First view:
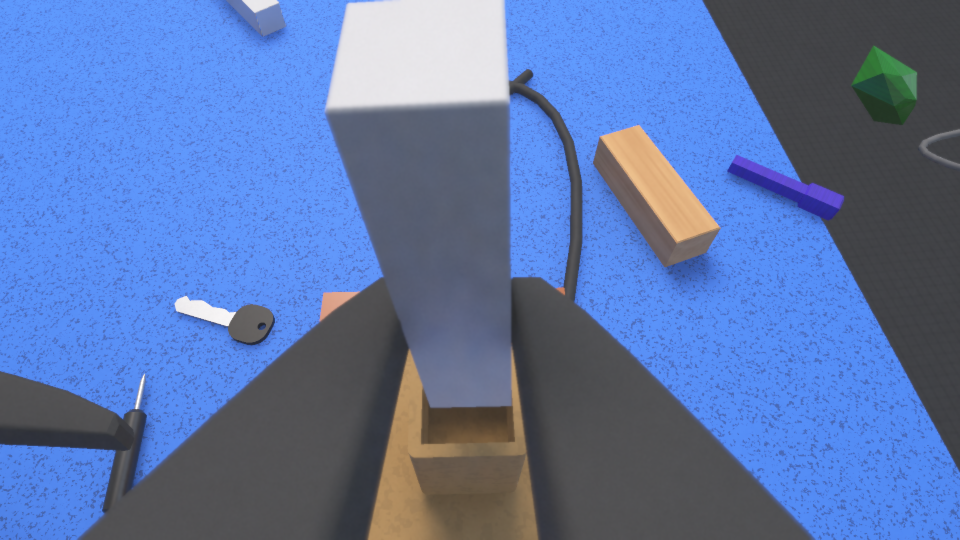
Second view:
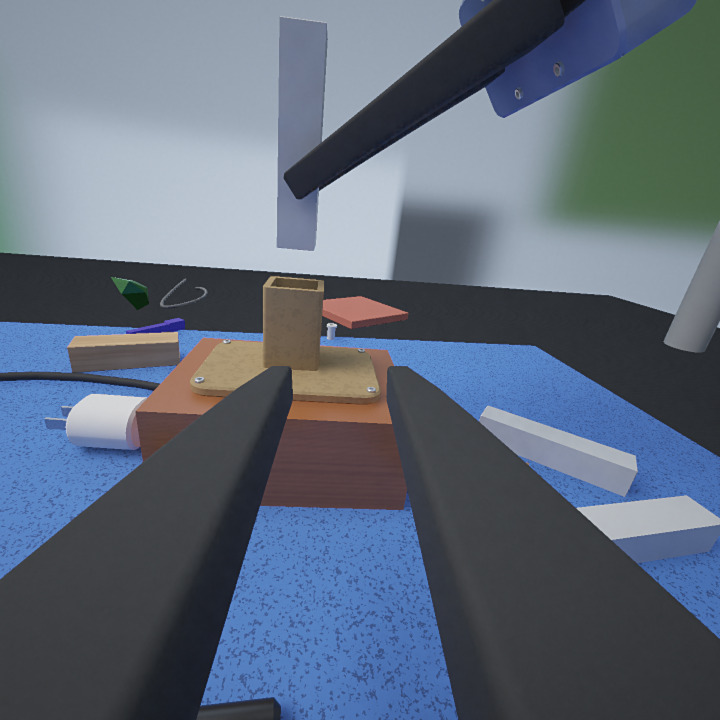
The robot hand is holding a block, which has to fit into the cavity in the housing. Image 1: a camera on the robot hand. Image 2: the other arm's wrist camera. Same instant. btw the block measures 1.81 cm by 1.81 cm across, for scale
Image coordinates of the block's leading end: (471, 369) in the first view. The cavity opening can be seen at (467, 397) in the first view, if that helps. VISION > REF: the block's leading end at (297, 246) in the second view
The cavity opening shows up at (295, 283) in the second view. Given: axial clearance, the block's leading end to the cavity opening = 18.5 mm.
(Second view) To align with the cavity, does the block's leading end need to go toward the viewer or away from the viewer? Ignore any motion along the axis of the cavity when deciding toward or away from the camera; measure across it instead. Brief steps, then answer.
The second view: bottom at (297, 246), cavity at (295, 283)
The first view: bottom at (471, 369), cavity at (467, 397)
Let g be the gap along the axis, d the offset away from the second view's camera, and s the offset to the right in the second view
s ≈ 0.1 mm
In the second view it looks 18.4 mm out along the axis: 0.98 g + 0.2 d = 18.4
In the first view it looks 1.1 mm across the axis (right is positive): 1.0 d + 0.06 s = 1.1
Solving: g = 18.6 mm, d = 1.1 mm
=> Toward

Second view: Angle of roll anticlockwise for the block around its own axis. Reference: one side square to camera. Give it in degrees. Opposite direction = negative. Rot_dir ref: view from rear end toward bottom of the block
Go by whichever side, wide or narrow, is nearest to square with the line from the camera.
-5

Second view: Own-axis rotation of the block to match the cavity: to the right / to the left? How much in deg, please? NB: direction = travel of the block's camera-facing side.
Right, 1°

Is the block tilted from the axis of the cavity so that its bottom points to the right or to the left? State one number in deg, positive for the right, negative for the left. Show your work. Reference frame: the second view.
Bottom at (297, 246)
50 mm back along its center line: (301, 131)
If it were straight, that would be at (301, 132)
The difference has a component of 0.3 px to the left
At about 2.24 px/mm, that's 0.3 / 2.24 = 0.1 mm
Its rear end leans asin(0.1 / 50) = 0° that way
=> 0

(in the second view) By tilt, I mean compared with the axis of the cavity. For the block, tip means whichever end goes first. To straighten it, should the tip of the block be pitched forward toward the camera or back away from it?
The tip should be pitched forward toward the camera.
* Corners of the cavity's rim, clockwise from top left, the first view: (423, 357), (509, 355), (515, 442), (420, 444)
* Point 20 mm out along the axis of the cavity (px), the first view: (466, 367)
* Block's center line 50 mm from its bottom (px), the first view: (451, 245)
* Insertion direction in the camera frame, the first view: [0.00, 0.55, 0.84]
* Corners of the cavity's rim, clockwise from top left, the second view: (275, 277), (318, 281), (317, 290), (269, 286)
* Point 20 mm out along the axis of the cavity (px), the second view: (297, 243)
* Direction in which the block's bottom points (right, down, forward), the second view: [-0.10, 0.90, 0.43]
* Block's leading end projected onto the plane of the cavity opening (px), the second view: (295, 283)
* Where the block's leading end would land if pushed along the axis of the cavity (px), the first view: (471, 397)

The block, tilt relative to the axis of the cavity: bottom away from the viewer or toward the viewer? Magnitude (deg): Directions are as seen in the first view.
0°
